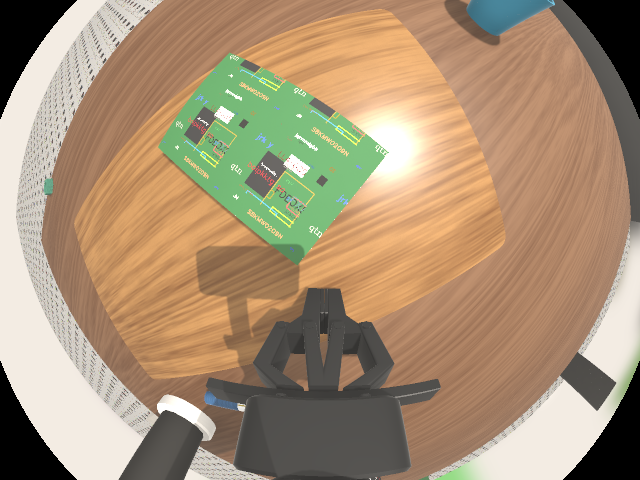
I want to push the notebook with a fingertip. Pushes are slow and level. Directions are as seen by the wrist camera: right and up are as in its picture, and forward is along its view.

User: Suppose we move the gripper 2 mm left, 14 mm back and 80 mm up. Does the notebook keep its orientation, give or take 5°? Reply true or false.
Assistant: false
